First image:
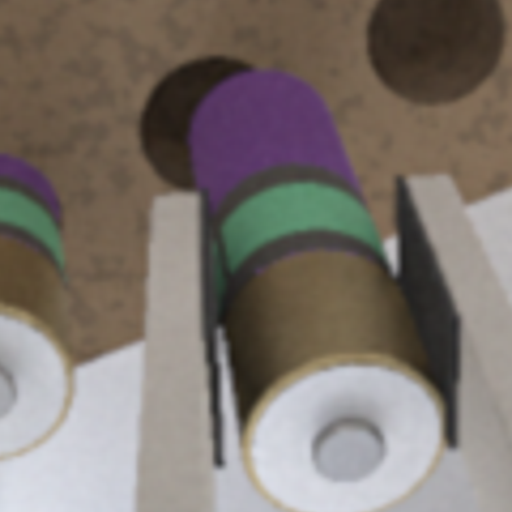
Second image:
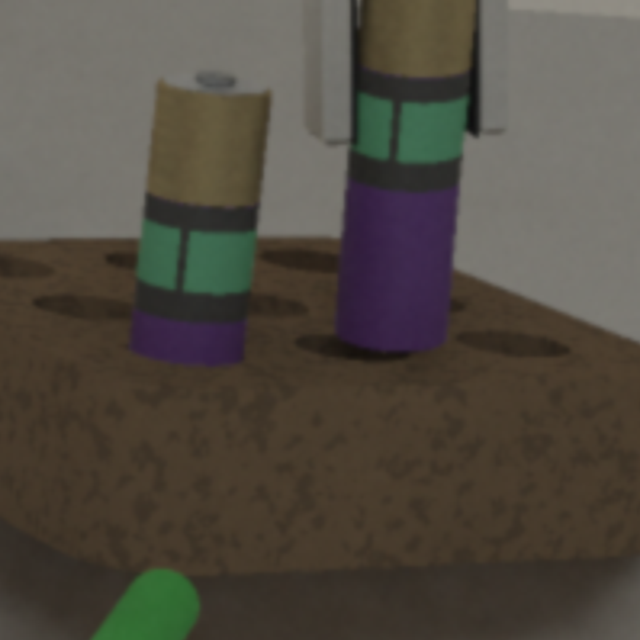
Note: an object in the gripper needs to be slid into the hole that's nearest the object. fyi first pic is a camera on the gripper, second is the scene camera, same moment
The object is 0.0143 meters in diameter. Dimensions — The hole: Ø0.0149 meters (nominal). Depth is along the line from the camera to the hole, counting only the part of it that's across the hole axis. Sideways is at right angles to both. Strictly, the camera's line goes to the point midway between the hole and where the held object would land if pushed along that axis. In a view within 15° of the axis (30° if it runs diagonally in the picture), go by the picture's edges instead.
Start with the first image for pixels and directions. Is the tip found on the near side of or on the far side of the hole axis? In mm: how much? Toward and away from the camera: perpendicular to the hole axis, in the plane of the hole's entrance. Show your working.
The first image: tip at [261, 135], hole at [213, 127]
The second image: tip at [390, 336], hole at [352, 347]
Let g be the gap along the axis, d the offset away from the first image's camera, and s the offset to the right in the first image
s ≈ 4.0 mm
In the first image it looks 2.7 mm out along the axis: 0.35 g + 0.94 d - 0.04 s = 2.7
In the second image it looks 2.0 mm out along the axis: 0.98 g - 0.16 d + 0.13 s = 2.0
Solving: g = 1.9 mm, d = 2.3 mm
=> 2.3 mm to the far side
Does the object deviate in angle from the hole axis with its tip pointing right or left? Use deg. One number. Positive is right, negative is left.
5
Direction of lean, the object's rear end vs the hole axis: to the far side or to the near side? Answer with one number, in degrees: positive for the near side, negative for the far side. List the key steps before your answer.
If it were straight, the object would be seen about 22° from end-on
It's seen about 25° from end-on
Its rear end leans 25 - 22 = 3° to the far side, so its tip points to the near side
=> -3
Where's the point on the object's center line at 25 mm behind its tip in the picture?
[296, 260]
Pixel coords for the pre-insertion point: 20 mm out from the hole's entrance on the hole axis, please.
[245, 201]
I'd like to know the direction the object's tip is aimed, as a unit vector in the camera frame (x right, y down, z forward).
[-0.07, -0.49, 0.87]
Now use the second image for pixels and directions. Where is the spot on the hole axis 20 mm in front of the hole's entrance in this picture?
[370, 193]
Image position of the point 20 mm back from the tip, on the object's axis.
[402, 185]
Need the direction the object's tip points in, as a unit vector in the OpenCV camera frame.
[-0.03, 0.94, 0.34]
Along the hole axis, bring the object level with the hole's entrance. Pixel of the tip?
[388, 350]
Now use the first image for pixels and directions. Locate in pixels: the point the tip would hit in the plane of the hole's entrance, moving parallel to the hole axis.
[258, 129]
